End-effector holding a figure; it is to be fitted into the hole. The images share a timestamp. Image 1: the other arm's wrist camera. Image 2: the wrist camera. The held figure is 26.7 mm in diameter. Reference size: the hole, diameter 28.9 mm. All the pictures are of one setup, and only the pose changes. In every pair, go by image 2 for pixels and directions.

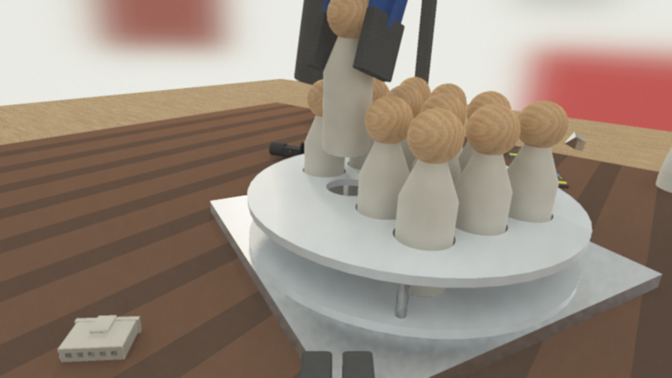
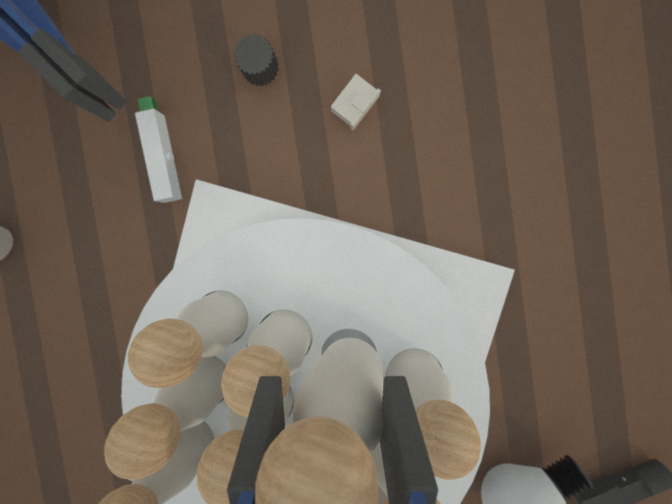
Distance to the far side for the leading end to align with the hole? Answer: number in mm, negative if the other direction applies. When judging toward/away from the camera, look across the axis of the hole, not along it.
4.3
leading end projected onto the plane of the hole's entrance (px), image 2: (350, 348)
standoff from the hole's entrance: 24.7 mm

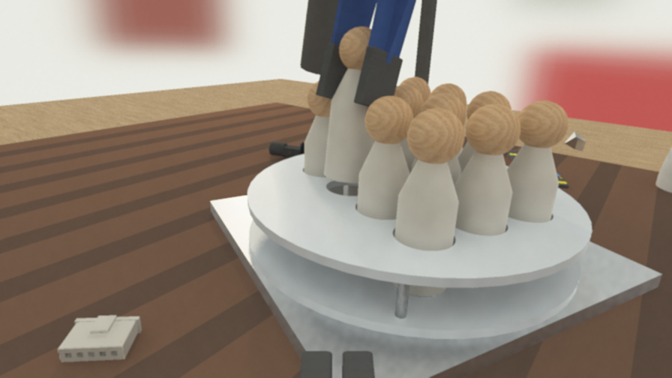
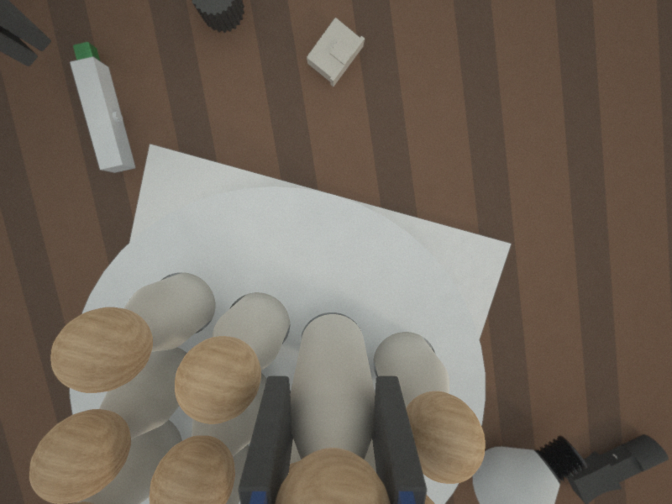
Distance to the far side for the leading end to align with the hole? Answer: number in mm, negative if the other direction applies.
3.1
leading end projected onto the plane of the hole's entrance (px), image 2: (332, 336)
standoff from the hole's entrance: 7.1 mm

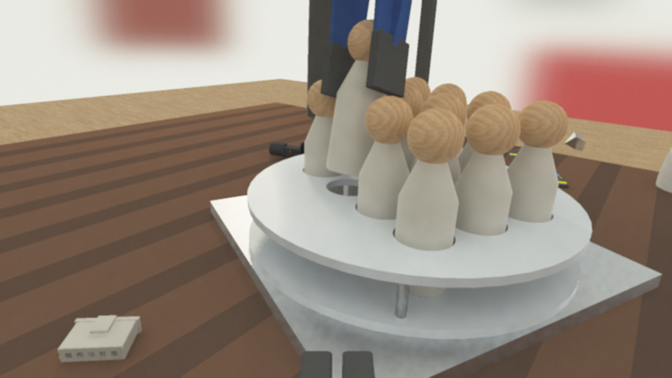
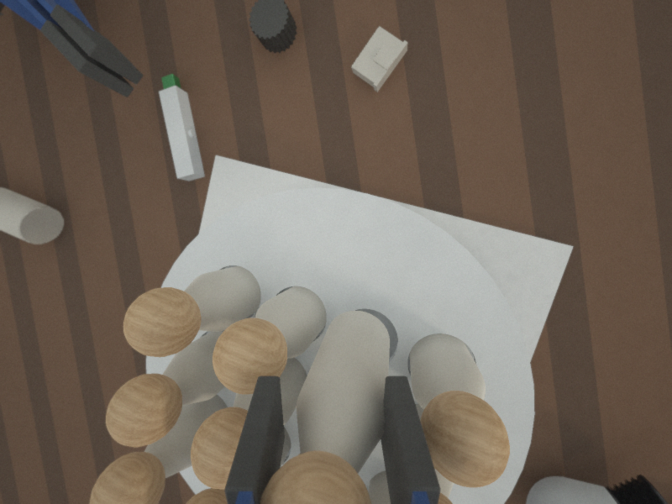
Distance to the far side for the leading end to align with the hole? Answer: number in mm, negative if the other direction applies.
3.3
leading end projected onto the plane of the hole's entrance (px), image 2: (361, 330)
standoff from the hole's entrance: 11.7 mm

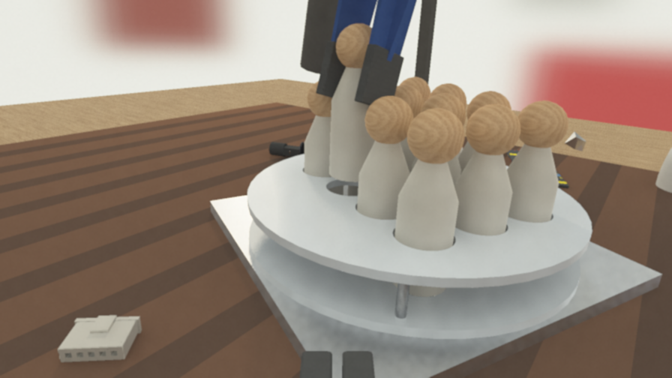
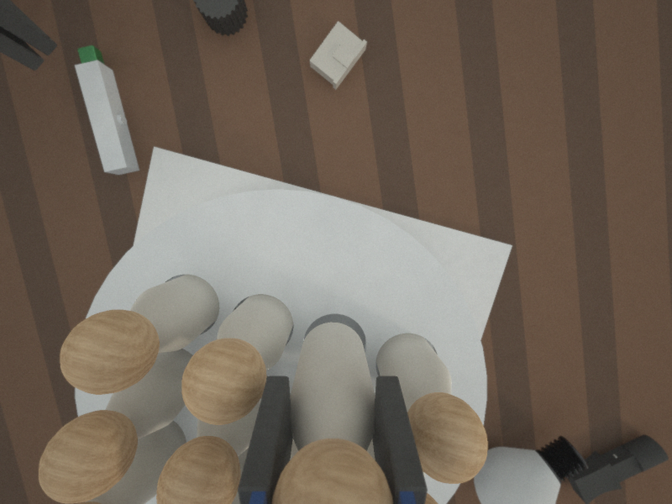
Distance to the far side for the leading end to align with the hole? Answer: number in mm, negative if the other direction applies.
0.1
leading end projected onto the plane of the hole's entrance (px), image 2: (332, 344)
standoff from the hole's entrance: 8.2 mm

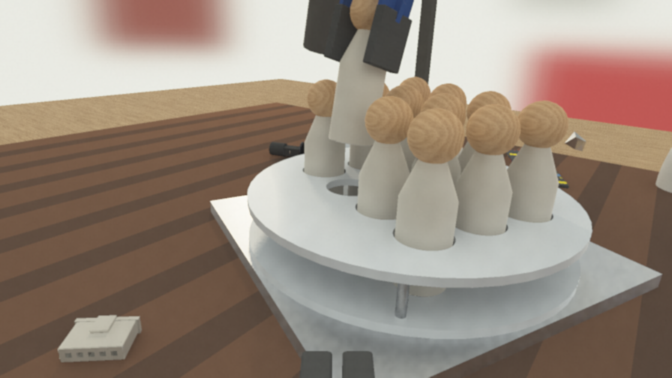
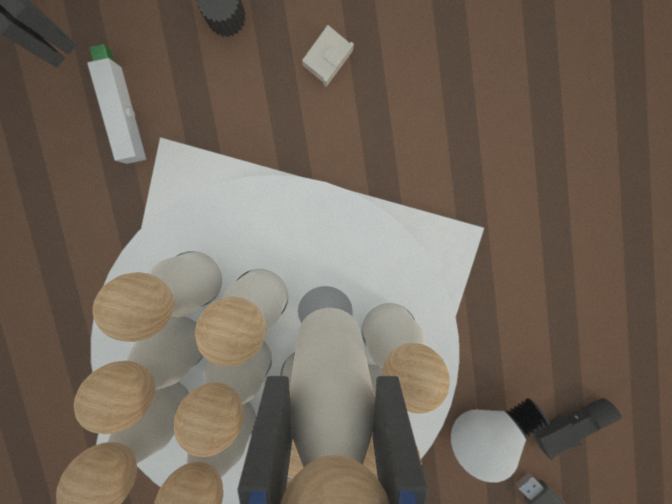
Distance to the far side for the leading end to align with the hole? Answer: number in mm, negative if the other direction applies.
-1.0
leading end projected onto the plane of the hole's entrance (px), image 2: (328, 315)
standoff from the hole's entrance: 27.5 mm

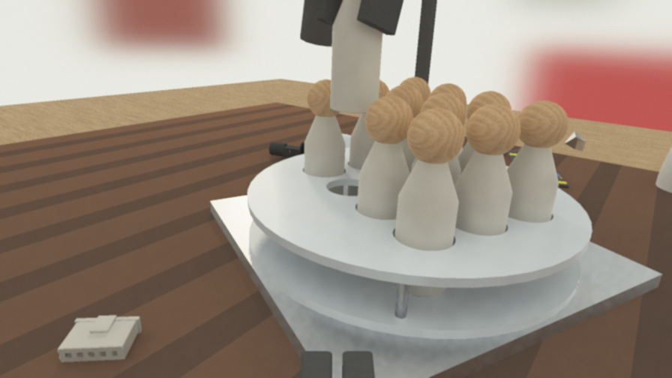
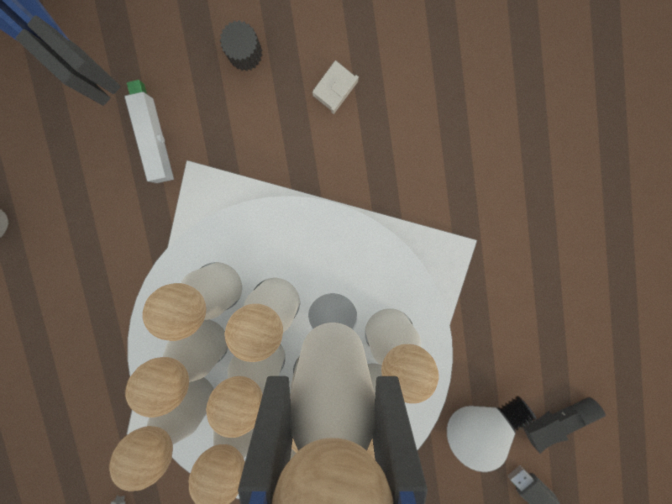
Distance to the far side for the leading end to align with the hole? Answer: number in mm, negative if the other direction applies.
0.0
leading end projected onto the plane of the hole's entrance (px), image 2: (332, 317)
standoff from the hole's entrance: 47.0 mm
